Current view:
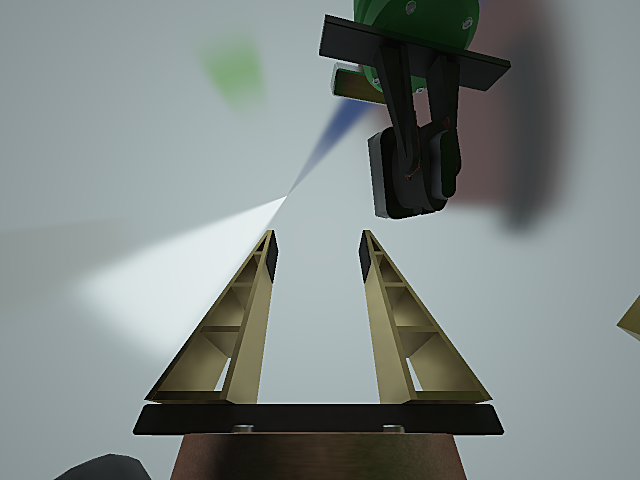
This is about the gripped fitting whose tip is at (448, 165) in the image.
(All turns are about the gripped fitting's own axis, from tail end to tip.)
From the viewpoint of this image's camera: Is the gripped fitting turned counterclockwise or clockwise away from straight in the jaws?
counterclockwise
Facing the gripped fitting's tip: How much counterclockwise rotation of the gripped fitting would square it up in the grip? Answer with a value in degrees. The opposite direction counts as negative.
-15
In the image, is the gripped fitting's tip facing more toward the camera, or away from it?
toward
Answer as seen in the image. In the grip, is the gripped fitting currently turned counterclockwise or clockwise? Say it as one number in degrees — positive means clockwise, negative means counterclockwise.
-15
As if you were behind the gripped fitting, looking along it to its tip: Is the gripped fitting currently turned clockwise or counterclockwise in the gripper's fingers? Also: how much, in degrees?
15° clockwise
